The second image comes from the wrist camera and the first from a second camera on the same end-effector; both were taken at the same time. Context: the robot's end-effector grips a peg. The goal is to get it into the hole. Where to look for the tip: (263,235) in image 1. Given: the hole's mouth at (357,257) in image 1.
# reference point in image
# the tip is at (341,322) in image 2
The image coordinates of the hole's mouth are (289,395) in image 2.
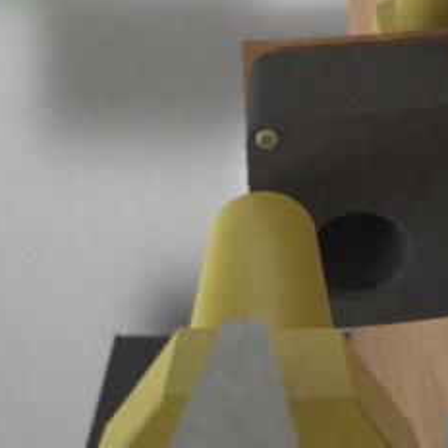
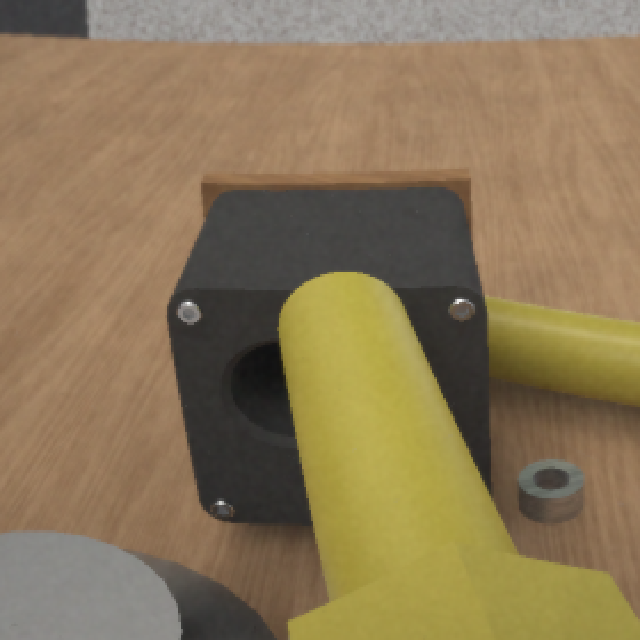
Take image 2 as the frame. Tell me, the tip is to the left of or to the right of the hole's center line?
Right
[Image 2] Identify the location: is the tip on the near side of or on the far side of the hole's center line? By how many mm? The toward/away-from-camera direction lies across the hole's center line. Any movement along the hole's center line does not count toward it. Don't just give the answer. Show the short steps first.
Image 2: tip at (341,322), hole at (289,395)
Image 1: tip at (263,235), hole at (357,257)
Let g be the gap along the axis, d the offset away from image 2's camera, and s the offset to the right in image 2
s ≈ 9.0 mm
In image 2 it looks -17.0 mm out along the axis: 0.57 g + 0.82 d - 0.03 s = -17.0
In image 1 it looks -21.5 mm across the axis (right is positive): 0.94 d + 0.33 s = -21.5
Solving: g = 8.1 mm, d = -26.0 mm
Final answer: Near side, 26.0 mm
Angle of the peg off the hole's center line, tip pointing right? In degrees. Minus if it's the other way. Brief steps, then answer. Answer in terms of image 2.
Tip at (341,322)
50 mm back along its center line: (386,469)
If it were straight, that would be at (331,472)
The difference has a component of 54.6 px right
At about 6.51 px/mm, that's 54.6 / 6.51 = 8.4 mm
Its tail end leans asin(8.4 / 50) = 10° that way, so its tip points left
Final answer: -10
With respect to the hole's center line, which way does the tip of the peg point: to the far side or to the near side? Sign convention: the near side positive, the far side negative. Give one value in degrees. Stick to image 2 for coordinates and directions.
-2
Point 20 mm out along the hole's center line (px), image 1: (365,297)
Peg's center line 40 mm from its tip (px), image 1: (262,299)
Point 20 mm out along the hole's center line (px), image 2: (281,448)
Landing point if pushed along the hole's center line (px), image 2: (342,304)
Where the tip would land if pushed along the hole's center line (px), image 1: (263,220)
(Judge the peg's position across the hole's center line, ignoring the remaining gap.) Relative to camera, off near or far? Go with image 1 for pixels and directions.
Near
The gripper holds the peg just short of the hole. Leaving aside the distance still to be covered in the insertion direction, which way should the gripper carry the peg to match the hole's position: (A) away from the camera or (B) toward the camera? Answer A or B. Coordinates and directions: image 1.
A
